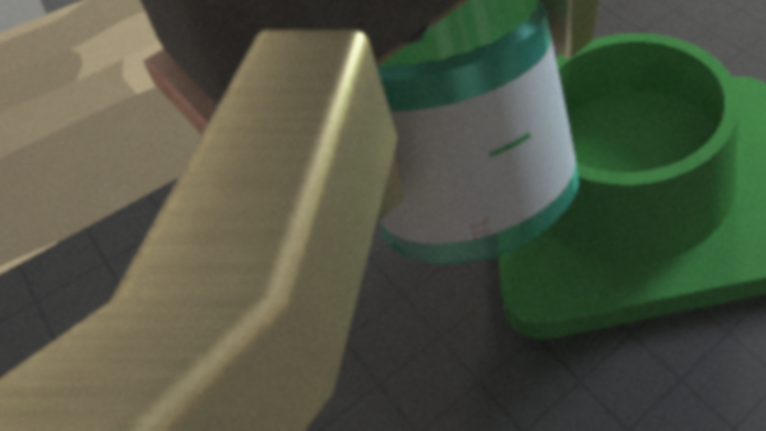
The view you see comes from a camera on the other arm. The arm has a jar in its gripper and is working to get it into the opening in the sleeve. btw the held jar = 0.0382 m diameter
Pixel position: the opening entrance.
(631, 101)

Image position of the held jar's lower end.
(483, 206)

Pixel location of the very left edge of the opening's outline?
(538, 113)

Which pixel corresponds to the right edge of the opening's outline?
(722, 89)

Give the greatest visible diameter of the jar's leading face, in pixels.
180 px

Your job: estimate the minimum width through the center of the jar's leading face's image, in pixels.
93 px

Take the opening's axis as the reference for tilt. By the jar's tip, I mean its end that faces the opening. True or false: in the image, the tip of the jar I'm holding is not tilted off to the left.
True

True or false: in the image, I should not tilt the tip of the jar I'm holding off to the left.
False

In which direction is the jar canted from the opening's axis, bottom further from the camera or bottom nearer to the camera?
nearer

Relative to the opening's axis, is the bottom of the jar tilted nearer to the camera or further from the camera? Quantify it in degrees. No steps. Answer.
nearer, 15.7°

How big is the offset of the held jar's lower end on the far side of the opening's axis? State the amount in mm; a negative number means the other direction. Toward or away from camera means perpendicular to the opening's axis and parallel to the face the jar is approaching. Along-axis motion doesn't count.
-29.4

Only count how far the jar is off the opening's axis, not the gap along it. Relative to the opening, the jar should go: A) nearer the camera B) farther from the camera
B
